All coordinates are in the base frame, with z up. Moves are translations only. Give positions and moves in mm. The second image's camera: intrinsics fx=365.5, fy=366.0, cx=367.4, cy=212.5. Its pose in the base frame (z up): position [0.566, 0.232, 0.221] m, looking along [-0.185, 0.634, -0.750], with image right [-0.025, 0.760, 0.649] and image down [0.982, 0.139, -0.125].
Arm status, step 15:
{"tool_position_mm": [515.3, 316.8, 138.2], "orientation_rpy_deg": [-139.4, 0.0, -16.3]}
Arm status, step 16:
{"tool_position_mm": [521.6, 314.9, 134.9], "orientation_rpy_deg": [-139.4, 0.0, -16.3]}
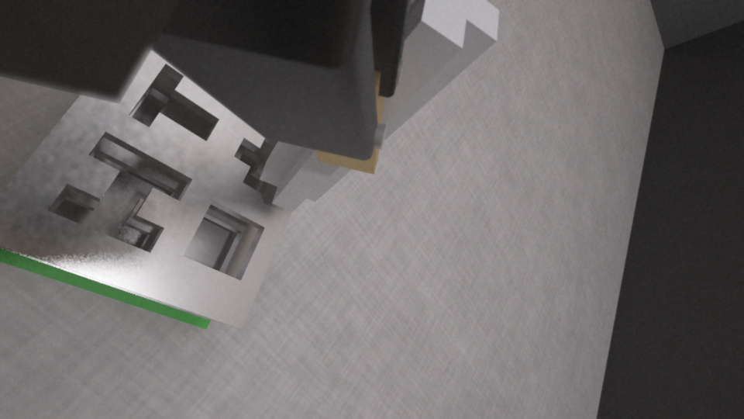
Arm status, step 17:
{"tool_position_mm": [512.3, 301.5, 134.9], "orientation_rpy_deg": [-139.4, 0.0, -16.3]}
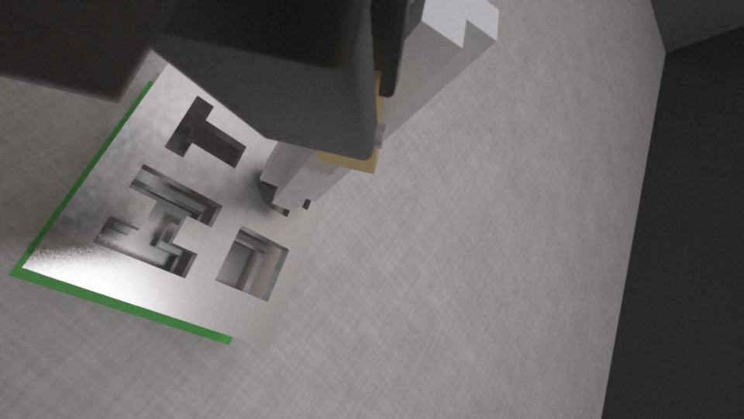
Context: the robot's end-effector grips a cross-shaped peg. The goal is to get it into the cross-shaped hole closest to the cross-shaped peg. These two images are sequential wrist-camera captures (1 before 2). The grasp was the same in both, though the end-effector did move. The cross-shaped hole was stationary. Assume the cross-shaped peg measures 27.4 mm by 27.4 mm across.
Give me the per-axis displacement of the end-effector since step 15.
[-3.0, -15.3, -3.3]

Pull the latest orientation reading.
[-139.4, 0.0, -16.3]

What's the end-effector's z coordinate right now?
134.9

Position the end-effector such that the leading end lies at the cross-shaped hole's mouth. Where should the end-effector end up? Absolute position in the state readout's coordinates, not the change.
[512.5, 305.8, 124.6]

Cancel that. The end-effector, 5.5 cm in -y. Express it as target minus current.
[0.0, -55.0, 0.0]
